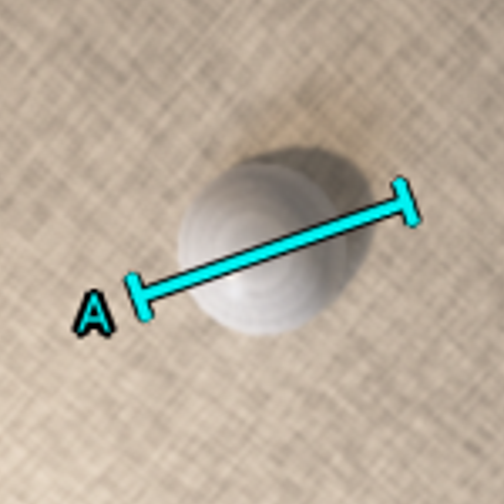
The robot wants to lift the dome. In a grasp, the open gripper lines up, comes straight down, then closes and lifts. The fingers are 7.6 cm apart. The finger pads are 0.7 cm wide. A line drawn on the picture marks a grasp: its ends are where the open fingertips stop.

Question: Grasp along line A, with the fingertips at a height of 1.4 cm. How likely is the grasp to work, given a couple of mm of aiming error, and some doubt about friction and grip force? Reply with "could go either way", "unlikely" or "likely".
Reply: unlikely
